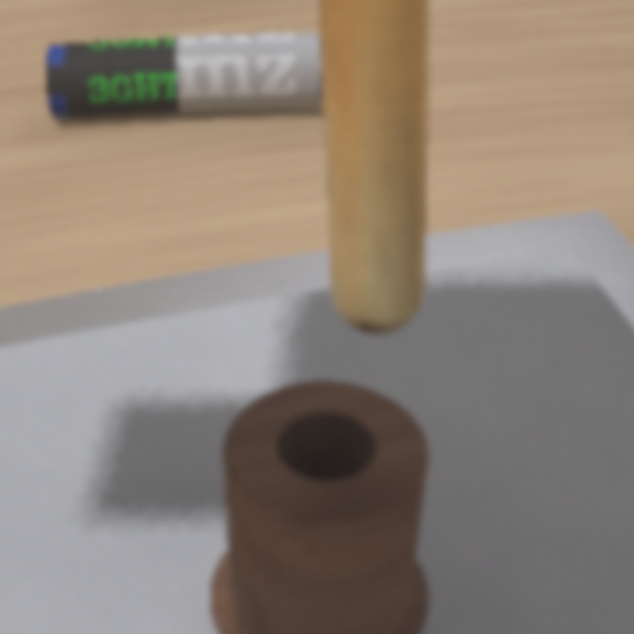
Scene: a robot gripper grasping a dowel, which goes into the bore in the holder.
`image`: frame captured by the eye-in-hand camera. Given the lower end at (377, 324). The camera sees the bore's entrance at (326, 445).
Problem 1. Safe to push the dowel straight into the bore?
Not yet. Swing the dowel's upper end 3° right, pivoting on its lower end. Move the dowel 3.8 mm left and 4.2 mm toward the camera. Then slide it straight in.
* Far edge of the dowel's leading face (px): (378, 311)
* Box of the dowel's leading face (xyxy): [356, 311, 398, 337]
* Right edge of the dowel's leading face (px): (398, 324)
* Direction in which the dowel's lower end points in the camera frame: [0.08, 0.71, 0.70]
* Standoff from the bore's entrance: 10.4 mm
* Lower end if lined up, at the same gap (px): (330, 353)
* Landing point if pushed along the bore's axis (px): (370, 415)
